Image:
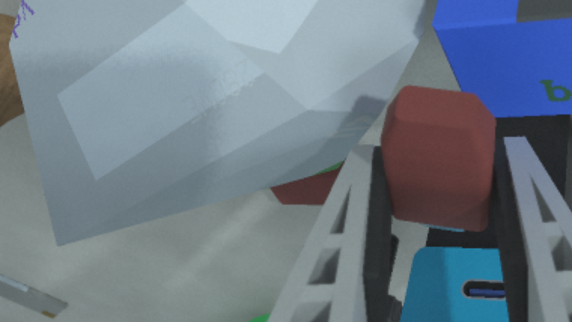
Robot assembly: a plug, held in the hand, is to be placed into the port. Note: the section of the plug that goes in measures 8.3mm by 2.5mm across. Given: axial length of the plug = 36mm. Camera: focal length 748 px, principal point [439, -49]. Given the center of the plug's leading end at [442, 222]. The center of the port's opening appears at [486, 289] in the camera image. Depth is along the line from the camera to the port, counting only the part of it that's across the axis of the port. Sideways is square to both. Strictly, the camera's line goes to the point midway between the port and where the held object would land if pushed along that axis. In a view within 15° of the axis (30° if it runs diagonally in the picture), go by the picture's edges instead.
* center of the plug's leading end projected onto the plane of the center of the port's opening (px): [473, 286]
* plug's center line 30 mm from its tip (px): [438, 128]
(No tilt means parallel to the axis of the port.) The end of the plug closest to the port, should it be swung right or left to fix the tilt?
It should be swung right.
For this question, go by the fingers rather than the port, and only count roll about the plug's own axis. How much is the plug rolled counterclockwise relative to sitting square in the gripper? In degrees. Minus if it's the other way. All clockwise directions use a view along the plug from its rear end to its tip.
-12
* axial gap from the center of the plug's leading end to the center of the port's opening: 22.0 mm
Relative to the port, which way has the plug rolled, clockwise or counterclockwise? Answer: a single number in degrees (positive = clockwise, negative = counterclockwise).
0
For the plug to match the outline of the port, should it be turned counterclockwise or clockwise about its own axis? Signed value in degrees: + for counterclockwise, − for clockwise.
0
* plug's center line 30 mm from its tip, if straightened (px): [389, 108]
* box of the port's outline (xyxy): [462, 281, 509, 298]
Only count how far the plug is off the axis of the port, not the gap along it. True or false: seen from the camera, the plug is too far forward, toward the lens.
False
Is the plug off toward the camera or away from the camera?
away from the camera
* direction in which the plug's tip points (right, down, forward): [0.02, 0.69, 0.73]
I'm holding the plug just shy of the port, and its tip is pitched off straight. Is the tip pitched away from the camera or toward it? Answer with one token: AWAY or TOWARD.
AWAY
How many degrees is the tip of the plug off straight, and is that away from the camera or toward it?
12°, away from the camera
